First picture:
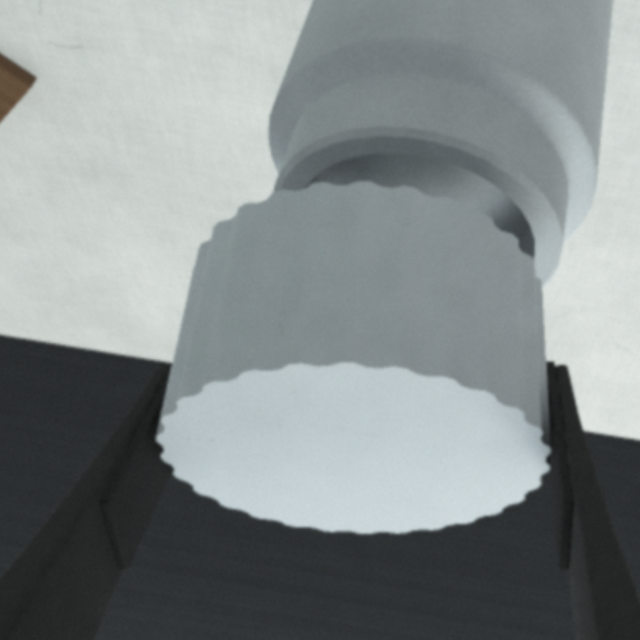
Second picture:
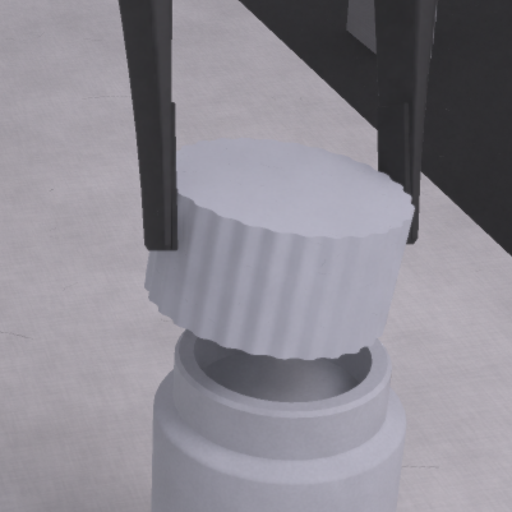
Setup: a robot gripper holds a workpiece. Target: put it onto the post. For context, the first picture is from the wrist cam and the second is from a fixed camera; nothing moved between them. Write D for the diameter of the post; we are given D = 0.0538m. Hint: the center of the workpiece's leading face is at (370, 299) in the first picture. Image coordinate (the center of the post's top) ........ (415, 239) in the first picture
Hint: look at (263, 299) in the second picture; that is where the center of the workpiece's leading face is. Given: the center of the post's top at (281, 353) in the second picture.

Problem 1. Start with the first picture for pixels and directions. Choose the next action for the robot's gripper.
Tilt the workpiece's back end 8° left, pivoting on its leading end. Shift the workpiece 0.0053 m right and 0.0008 m farther from the camera. Then push it straight on.
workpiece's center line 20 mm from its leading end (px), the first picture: (362, 400)
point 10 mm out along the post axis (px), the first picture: (405, 283)
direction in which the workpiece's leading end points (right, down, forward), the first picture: [0.00, -0.83, 0.55]
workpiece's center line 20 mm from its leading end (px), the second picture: (278, 225)
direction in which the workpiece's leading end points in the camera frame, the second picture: [-0.10, 0.89, 0.44]
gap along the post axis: 0.0156 m
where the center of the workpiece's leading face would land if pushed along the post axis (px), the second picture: (260, 352)
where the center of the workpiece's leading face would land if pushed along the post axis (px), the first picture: (388, 229)
